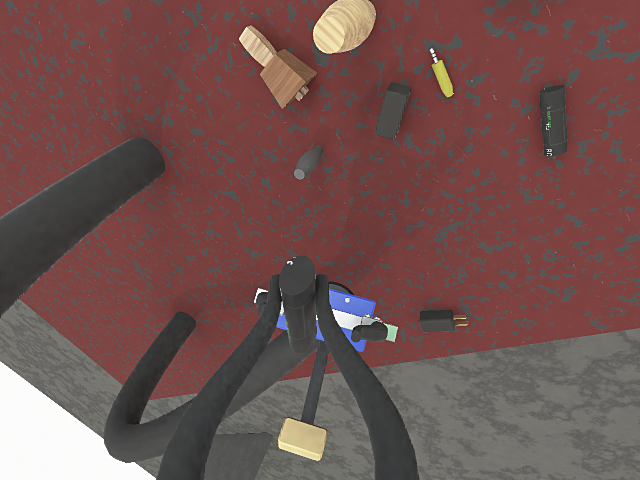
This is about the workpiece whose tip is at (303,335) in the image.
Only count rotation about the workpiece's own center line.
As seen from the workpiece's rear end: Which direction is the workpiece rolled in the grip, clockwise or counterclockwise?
clockwise
